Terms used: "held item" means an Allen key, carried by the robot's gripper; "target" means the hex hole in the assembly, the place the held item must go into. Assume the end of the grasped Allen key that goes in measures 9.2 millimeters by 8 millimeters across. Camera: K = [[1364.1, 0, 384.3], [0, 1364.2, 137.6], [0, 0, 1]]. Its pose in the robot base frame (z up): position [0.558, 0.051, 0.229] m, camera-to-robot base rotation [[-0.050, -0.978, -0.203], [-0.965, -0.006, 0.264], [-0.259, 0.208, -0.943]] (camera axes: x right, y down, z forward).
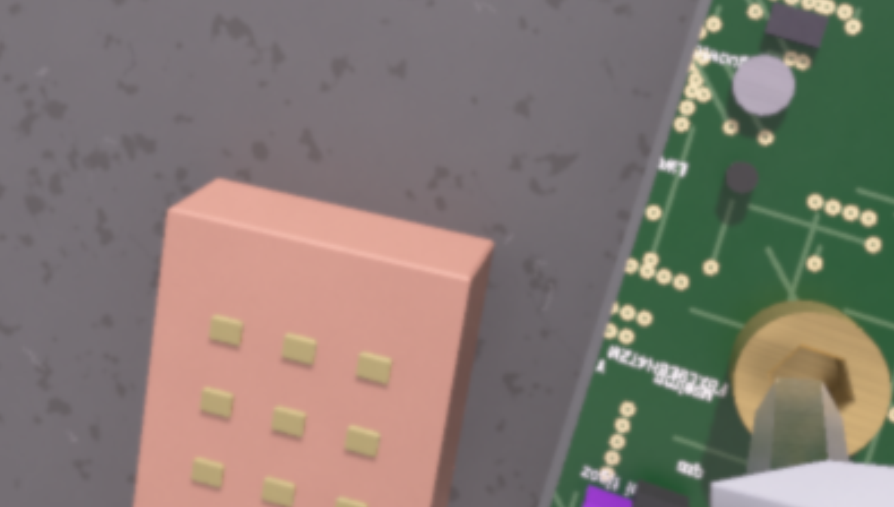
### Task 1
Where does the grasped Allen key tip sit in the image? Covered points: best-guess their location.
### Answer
(798, 413)
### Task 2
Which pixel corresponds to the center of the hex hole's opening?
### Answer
(811, 387)
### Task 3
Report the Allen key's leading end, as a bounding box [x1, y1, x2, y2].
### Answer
[763, 381, 833, 445]
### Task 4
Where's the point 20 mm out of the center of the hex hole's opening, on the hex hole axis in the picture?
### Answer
(831, 421)
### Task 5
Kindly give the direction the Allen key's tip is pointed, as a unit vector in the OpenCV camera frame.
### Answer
[0.29, -0.01, 0.96]
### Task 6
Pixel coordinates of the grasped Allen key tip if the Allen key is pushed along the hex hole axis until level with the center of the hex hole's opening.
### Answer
(786, 388)
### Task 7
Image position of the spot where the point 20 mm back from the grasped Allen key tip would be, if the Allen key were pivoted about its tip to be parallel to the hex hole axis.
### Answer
(818, 455)
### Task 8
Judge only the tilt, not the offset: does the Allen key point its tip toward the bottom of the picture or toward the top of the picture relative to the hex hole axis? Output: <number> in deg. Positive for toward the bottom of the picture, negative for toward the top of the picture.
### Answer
-1
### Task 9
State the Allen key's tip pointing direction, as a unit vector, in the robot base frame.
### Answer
[-0.20, -0.03, -0.98]
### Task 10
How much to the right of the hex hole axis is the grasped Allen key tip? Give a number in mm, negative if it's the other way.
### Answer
-3
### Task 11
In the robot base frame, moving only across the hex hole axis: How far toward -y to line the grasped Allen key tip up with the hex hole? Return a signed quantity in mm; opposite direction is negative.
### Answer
3
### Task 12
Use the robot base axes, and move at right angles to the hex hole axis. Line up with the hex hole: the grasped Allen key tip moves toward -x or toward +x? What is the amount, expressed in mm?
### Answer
0 mm
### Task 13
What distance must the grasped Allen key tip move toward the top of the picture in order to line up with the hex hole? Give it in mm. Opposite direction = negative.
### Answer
0
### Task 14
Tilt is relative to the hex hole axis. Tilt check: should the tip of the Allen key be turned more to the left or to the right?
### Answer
left
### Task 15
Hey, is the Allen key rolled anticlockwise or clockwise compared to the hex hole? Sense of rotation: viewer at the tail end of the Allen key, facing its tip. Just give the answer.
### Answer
anticlockwise
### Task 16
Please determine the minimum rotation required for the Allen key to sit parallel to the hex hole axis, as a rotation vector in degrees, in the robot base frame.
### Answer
[5, 1, -1]
